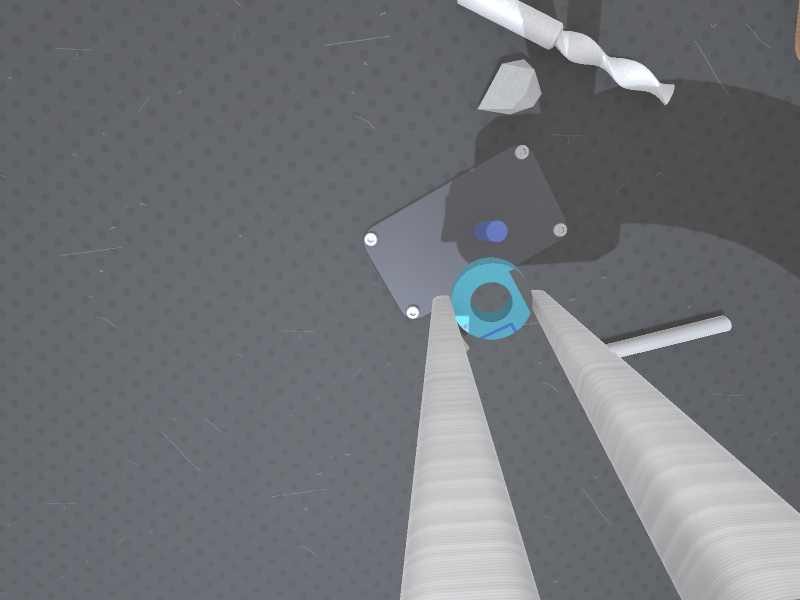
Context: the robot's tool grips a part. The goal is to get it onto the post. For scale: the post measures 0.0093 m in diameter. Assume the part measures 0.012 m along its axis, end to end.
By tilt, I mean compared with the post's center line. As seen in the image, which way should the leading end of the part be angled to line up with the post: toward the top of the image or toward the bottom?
bottom
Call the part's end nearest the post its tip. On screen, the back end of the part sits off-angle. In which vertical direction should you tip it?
Up
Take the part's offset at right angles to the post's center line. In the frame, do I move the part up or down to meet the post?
up
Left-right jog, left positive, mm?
-6 mm
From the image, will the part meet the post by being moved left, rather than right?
No
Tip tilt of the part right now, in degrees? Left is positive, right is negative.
-9°
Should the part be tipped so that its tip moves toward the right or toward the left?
Its tip should move toward the left.
